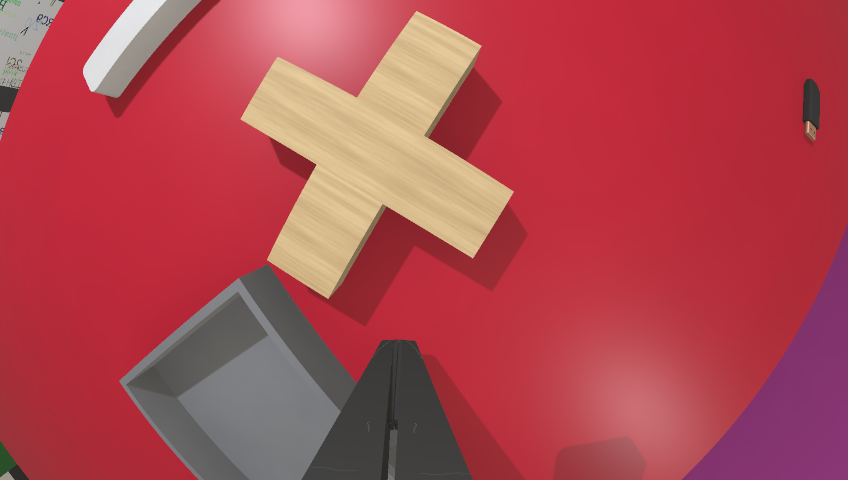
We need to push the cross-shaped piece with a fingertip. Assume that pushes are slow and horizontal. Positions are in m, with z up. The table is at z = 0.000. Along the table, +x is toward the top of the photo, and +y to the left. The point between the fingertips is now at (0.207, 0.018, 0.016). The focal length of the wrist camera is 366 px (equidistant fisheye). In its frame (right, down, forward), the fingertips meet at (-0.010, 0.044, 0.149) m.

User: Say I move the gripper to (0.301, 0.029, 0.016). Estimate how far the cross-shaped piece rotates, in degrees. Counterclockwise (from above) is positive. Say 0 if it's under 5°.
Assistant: 0

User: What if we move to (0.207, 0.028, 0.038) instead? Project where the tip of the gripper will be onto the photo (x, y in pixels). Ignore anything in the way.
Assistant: (367, 368)
